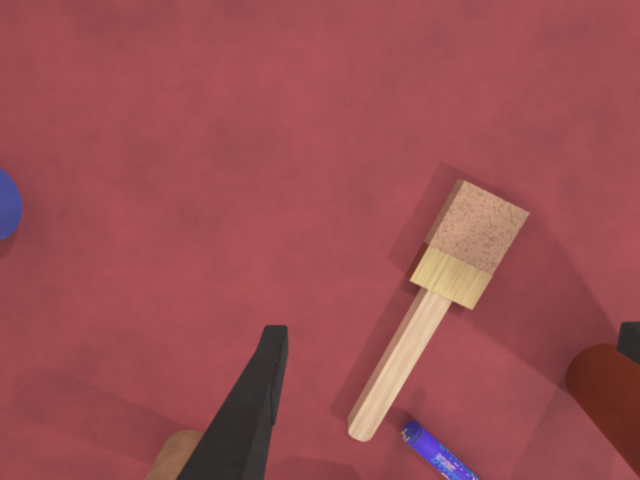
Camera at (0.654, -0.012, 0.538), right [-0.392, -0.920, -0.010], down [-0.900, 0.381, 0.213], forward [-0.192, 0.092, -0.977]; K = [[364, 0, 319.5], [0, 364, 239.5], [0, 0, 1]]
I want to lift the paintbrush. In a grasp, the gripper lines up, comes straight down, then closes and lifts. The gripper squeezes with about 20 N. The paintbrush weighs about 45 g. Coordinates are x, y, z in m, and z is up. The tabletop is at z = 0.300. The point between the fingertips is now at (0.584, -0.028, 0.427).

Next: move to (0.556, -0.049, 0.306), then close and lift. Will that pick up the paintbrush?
Yes

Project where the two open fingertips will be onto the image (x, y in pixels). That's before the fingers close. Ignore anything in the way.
(351, 277) and (514, 275)

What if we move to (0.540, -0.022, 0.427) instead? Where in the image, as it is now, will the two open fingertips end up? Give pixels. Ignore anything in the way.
(323, 450) and (630, 449)

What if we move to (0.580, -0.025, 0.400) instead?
(290, 319) and (557, 317)

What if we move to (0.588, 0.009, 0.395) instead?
(212, 325) and (467, 323)

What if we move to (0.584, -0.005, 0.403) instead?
(240, 330) and (510, 328)

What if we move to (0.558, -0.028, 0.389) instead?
(320, 348) and (563, 346)

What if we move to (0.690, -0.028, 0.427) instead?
(131, 14) and (526, 6)
